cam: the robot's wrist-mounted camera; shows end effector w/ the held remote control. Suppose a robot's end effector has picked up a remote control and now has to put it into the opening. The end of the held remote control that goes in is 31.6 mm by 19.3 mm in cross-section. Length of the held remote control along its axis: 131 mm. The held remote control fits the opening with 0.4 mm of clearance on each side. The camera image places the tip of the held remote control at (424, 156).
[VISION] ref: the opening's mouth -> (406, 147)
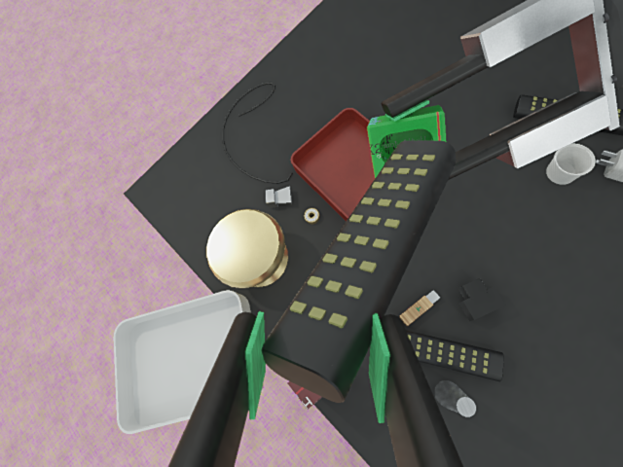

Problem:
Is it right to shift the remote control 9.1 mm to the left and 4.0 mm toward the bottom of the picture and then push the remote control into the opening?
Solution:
No. Swing the remote control's back end 17° to the right and 18° toward the top of the picture, pivoting on its tip. Then make that move, and push it straight in.

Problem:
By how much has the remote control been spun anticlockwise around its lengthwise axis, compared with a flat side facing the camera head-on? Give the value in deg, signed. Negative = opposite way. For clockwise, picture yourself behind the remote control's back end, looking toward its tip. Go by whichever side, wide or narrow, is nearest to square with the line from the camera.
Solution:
30

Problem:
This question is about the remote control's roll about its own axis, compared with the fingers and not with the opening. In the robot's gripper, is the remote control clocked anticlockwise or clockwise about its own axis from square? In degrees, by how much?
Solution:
19° anticlockwise
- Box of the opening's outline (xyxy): [379, 129, 433, 165]
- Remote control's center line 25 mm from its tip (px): (409, 183)
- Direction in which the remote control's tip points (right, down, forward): [0.49, -0.66, 0.56]
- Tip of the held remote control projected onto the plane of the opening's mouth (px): (422, 142)
